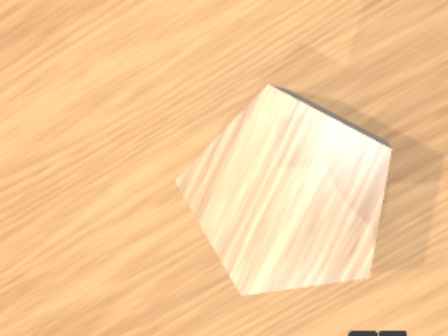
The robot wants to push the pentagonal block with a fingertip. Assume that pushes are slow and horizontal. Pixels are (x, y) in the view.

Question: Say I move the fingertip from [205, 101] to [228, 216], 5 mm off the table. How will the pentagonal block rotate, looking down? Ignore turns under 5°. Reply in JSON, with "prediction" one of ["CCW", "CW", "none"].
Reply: {"prediction": "CCW"}
